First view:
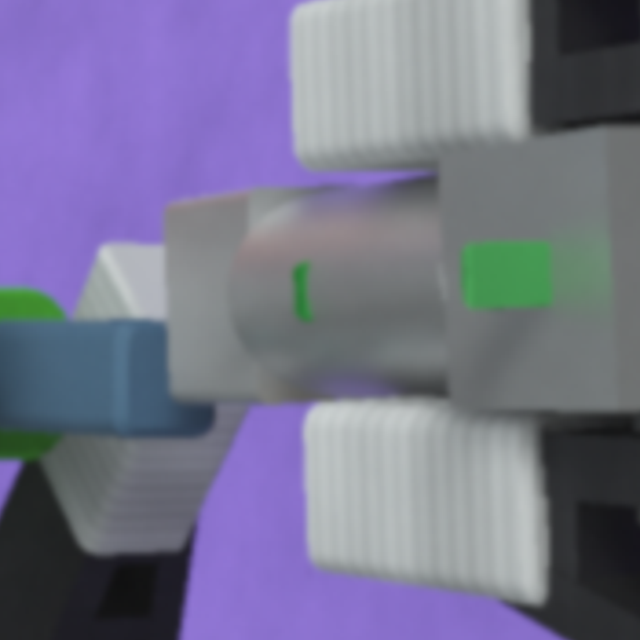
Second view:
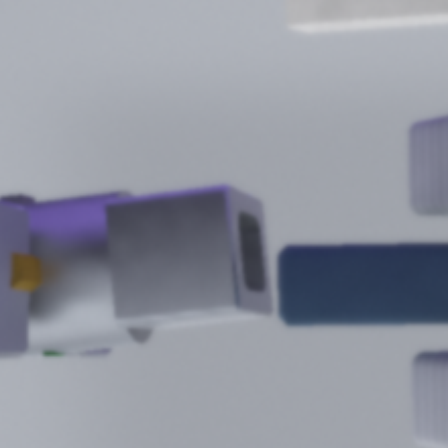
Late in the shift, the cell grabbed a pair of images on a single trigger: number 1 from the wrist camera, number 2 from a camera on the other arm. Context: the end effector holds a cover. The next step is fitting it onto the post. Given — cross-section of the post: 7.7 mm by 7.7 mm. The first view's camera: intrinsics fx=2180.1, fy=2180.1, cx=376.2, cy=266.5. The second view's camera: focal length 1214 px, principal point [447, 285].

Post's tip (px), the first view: [171, 379]
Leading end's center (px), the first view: [255, 299]
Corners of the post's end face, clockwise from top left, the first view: [129, 329], [213, 331], [212, 427], [127, 428]
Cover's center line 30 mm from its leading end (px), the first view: [510, 281]
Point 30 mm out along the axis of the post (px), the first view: [451, 387]
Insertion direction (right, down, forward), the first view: [-0.58, 0.03, 0.82]
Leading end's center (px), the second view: [252, 252]
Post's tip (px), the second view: [285, 285]
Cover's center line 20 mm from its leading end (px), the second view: [64, 275]
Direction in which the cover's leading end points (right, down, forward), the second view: [0.99, -0.11, -0.12]
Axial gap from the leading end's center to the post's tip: 4.6 mm
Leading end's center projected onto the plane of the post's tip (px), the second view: [297, 251]
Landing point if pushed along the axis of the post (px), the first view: [217, 300]
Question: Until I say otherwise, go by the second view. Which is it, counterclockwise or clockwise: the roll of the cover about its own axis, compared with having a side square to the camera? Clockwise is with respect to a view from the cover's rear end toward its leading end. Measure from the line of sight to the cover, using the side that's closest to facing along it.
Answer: Counterclockwise
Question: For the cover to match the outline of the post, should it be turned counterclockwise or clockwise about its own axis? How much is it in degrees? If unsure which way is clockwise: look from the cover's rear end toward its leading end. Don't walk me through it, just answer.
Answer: Clockwise, 3°
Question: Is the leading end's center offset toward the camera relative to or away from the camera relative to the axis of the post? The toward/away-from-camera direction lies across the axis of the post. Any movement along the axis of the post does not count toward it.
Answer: Away
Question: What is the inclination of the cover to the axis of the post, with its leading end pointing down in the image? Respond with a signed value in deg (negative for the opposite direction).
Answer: -6
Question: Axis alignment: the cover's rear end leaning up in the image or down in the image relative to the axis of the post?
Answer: Down
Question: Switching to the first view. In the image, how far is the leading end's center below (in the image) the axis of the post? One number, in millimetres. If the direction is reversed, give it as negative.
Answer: -5.1
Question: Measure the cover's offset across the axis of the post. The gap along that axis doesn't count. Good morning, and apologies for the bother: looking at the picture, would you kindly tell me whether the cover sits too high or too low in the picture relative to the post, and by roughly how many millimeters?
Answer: Too high, by 5.1 mm
